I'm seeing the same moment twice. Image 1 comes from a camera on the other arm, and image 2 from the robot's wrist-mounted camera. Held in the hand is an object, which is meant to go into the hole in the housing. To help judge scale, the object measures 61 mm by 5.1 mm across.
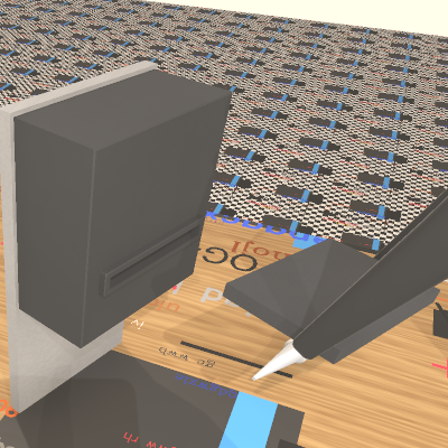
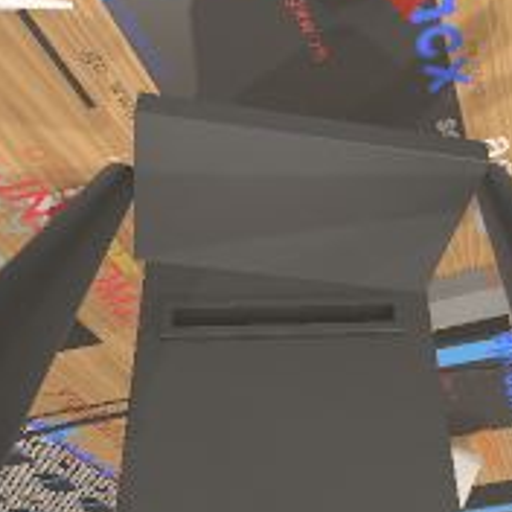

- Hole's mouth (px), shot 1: (157, 254)
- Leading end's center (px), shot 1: (279, 264)
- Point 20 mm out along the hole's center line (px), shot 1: (196, 274)
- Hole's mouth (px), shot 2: (284, 315)
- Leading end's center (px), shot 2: (283, 267)
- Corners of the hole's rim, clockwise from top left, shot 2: (171, 309), (393, 304), (395, 321), (169, 327)
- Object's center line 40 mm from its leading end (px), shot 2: (316, 137)
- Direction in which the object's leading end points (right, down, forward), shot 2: [-0.20, 0.64, 0.74]
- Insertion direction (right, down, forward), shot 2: [-0.06, 0.65, 0.76]
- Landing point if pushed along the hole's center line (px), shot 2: (283, 378)
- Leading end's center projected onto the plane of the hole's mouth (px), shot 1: (164, 213)

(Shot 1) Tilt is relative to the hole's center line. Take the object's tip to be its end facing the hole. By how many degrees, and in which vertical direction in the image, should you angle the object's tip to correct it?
4° down

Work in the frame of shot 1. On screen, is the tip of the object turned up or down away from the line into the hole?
up

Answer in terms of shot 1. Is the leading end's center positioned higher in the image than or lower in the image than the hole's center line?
Higher

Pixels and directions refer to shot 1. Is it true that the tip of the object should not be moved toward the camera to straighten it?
No

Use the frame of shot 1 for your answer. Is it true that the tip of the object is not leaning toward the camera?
Yes

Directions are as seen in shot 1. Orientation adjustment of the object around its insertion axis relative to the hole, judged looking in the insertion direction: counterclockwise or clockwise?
counterclockwise

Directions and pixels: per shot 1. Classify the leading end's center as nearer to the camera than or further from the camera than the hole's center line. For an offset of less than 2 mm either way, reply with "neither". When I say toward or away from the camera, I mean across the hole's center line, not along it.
Nearer
